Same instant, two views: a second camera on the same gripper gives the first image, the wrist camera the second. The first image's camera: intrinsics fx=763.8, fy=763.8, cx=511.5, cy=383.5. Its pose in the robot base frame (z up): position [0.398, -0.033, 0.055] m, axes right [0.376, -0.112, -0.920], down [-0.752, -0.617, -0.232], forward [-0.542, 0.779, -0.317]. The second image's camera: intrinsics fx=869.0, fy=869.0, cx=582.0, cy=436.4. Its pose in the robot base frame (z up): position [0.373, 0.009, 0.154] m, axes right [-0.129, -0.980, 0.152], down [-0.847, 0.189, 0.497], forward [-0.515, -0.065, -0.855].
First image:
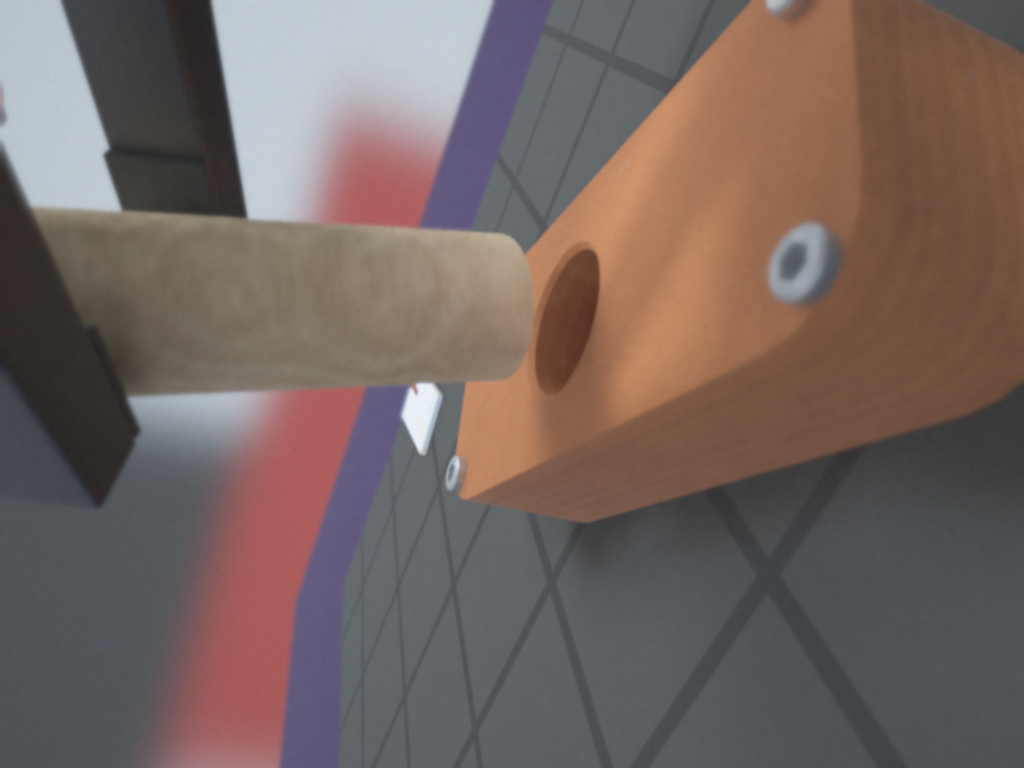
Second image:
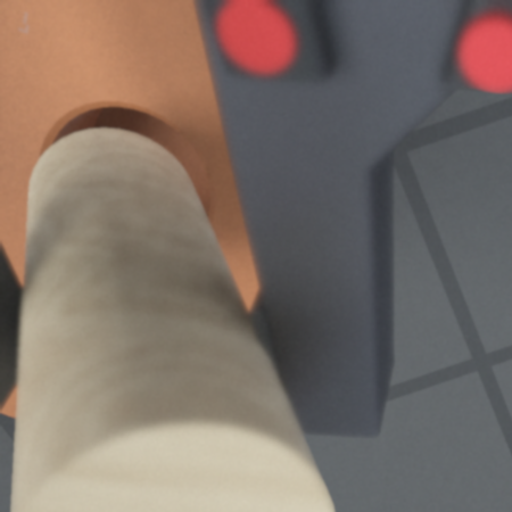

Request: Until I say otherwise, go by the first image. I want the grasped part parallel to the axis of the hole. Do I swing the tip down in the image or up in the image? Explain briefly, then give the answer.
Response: Tip at (497, 307)
50 mm back along its center line: (96, 305)
If it were straight, that would be at (115, 199)
The difference has a component of 101.4 px down in the image
At about 8.63 px/mm, that's 101.4 / 8.63 = 11.7 mm
Its rear end leans asin(11.7 / 50) = 14° that way, so its tip points up in the image
=> Down
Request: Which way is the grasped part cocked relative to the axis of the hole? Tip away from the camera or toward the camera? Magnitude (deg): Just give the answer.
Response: Away, 13°
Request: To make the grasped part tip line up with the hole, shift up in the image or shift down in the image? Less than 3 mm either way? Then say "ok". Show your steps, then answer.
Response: Tip at (497, 307), hole at (560, 320)
Gap along the axis ≈ 10.1 mm
Pushed straight in, it lands at (561, 326)
Its miss has a component of 5.2 px down in the image
Scale that way ≈ 6.85 px/mm
Offset = 5.2 / 6.85 = 0.8 mm
=> ok
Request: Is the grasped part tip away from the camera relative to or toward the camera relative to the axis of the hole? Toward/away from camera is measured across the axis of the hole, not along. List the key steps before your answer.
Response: The first image: tip at (497, 307), hole at (560, 320)
The second image: tip at (117, 205), hole at (129, 186)
Let g be the gap along the axis, d the offset away from the first image's camera, and s the offset downward in the first image
s ≈ 0.8 mm
In the first image it looks 9.2 mm out along the axis: 0.94 g + 0.35 d = 9.2
In the second image it looks 3.0 mm out along the axis: 0.38 g + 0.92 d - 0.03 s = 3.0
Solving: g = 10.1 mm, d = -0.9 mm
=> Toward
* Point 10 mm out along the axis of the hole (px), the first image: (497, 302)
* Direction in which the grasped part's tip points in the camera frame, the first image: [0.87, -0.04, 0.48]
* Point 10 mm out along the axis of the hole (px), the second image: (108, 204)
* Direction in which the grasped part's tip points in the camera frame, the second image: [-0.46, -0.50, 0.74]
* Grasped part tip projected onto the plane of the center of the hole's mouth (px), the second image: (137, 187)
